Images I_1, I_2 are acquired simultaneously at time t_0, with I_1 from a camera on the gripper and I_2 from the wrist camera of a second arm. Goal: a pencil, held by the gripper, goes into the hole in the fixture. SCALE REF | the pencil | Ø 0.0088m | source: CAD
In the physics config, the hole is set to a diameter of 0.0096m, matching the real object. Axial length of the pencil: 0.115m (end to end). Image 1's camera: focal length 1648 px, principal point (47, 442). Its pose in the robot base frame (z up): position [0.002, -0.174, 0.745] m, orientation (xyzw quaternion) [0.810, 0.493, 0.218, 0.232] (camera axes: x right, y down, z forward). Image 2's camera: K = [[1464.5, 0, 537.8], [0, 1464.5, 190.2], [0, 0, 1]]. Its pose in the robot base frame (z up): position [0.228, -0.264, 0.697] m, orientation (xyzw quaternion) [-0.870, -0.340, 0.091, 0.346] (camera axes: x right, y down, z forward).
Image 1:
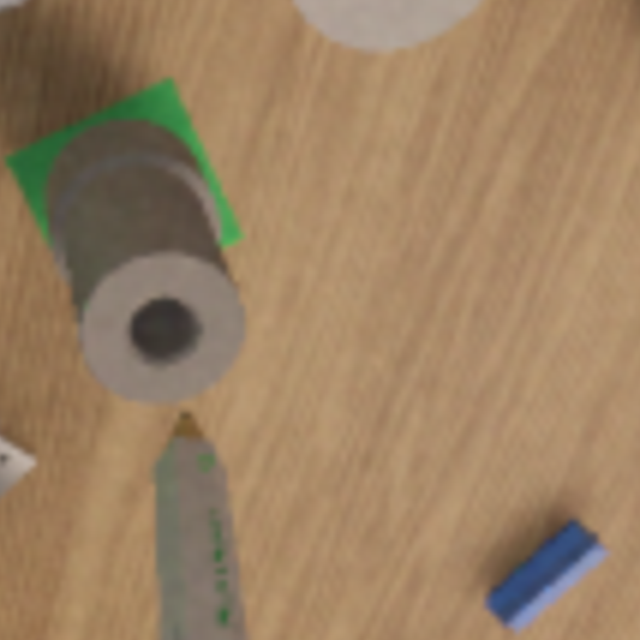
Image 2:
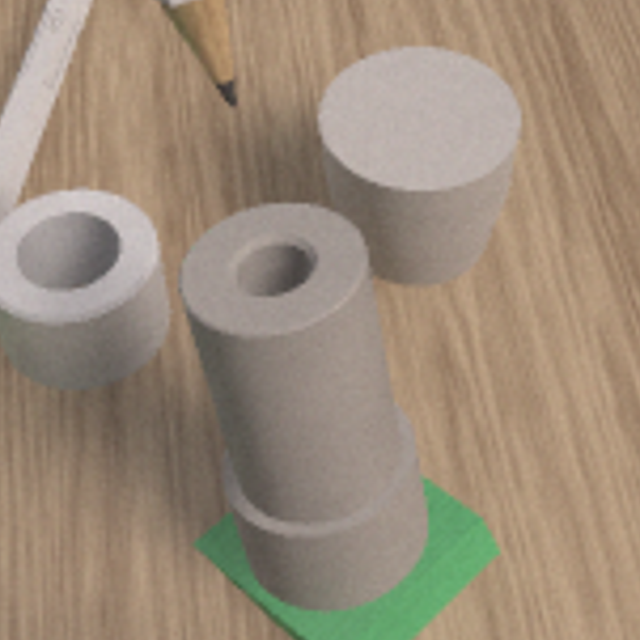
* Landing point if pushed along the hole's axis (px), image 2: (272, 264)
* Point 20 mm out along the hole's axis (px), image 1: (179, 391)
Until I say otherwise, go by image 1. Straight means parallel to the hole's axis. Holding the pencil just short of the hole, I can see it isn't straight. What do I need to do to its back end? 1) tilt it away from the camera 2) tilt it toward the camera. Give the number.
1
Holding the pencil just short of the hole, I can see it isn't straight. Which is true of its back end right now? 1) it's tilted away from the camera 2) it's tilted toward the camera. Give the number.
2
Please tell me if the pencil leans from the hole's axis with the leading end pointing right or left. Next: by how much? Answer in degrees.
4 degrees right
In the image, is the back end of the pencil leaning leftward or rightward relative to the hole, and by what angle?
Leftward, 4°
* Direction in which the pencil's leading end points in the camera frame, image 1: [0.04, -0.42, 0.91]
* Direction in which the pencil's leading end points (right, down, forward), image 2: [0.16, 0.74, 0.65]
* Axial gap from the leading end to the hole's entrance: 25.7 mm
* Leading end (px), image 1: (185, 411)
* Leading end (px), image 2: (233, 105)
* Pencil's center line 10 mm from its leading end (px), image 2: (206, 35)
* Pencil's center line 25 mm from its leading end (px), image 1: (192, 497)
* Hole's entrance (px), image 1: (162, 330)
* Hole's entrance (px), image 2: (272, 264)
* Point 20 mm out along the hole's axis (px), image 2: (243, 143)
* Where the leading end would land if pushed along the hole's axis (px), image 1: (162, 330)
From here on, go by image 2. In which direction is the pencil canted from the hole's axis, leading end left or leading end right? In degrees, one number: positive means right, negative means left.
6
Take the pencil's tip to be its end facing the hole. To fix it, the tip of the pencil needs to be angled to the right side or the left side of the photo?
It needs to be angled to the left side.
